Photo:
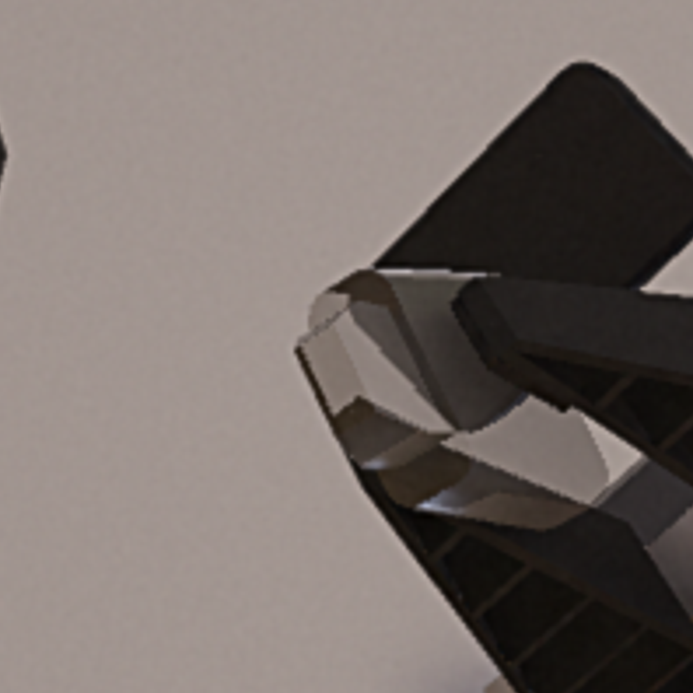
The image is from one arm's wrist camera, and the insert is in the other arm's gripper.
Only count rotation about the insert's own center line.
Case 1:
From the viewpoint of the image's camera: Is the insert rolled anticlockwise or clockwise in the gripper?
clockwise

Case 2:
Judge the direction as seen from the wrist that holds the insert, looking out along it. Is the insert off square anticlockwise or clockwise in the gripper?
anticlockwise
